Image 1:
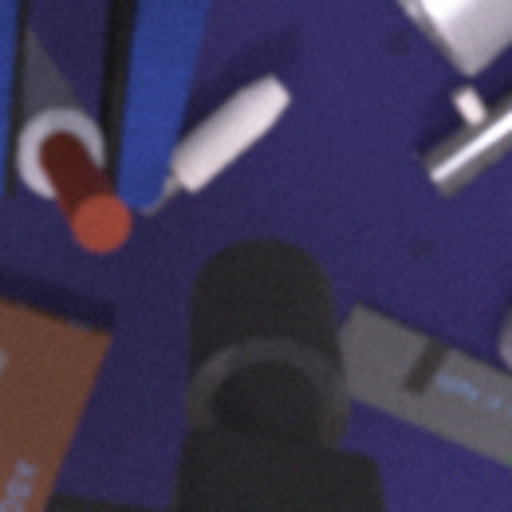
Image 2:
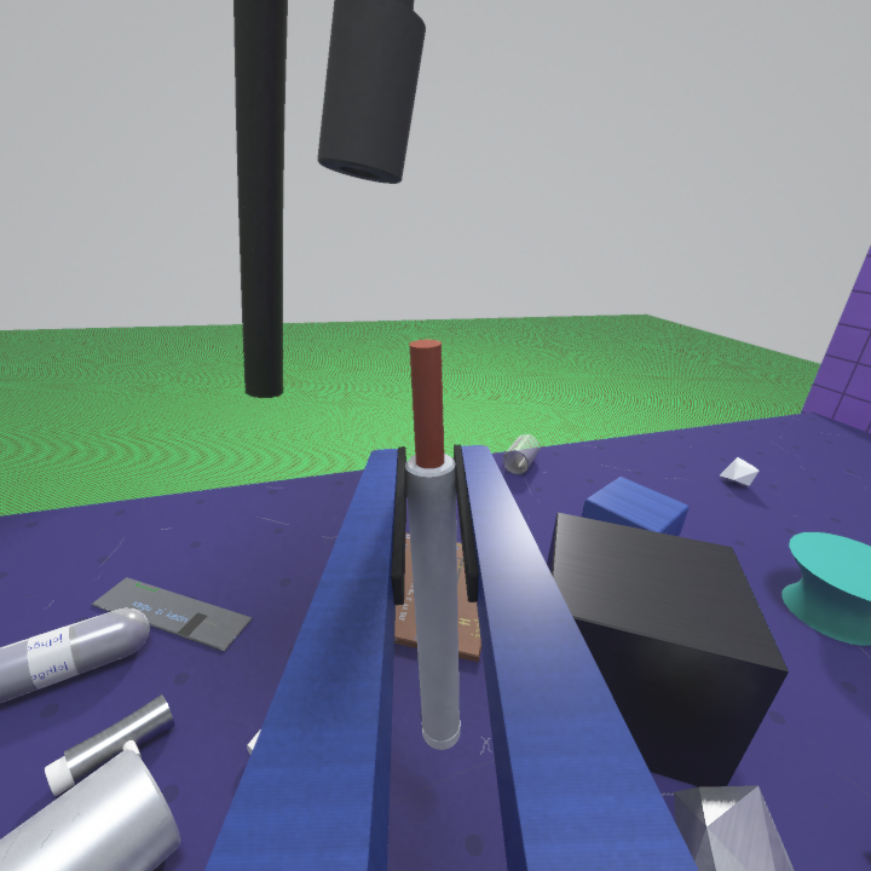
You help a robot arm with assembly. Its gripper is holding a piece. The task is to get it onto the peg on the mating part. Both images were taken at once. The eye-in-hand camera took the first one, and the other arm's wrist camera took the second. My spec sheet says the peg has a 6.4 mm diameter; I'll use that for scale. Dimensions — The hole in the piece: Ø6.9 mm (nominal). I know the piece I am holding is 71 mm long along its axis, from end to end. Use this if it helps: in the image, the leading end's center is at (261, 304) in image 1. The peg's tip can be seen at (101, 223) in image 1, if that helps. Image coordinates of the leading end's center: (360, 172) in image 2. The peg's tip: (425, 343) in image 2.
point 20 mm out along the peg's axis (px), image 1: (139, 287)
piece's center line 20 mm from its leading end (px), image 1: (267, 404)
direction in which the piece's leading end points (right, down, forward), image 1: [-0.02, -0.56, 0.83]
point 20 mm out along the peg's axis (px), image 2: (420, 234)
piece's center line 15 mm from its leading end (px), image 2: (374, 66)
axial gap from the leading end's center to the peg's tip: 30 mm
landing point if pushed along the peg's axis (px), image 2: (375, 349)
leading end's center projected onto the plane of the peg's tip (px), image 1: (188, 207)
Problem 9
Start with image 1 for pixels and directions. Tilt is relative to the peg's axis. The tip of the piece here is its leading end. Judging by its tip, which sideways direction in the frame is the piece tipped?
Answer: Right
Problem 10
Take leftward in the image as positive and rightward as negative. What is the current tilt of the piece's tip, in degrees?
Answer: -14°
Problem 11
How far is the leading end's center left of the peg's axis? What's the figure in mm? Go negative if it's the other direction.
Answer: -10
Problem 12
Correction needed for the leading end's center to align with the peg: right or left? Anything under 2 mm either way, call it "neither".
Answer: left
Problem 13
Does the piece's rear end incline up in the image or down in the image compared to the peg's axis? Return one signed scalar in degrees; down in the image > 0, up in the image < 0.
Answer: 3
